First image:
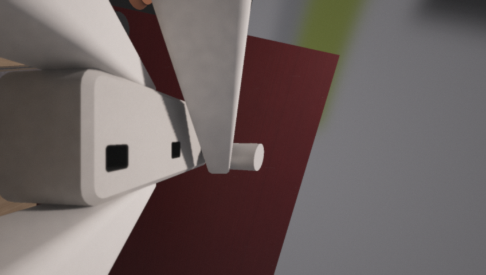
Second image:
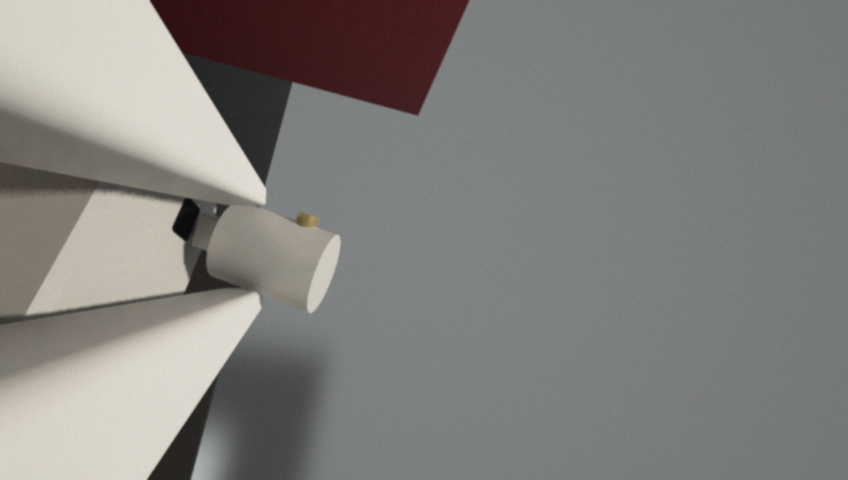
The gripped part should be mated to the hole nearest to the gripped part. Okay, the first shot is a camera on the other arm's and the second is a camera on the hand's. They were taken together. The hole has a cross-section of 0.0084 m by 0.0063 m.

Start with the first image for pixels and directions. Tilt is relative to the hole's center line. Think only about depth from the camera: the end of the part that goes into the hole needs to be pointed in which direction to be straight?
Toward the camera
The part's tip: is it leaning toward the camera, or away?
away
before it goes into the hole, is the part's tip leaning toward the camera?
no
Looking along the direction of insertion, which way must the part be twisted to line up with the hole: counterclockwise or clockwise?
clockwise
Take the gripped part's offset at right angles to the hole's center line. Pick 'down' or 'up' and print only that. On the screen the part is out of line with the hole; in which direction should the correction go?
up
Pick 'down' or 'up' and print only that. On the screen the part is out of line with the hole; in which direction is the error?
down
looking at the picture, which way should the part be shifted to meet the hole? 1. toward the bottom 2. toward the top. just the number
2
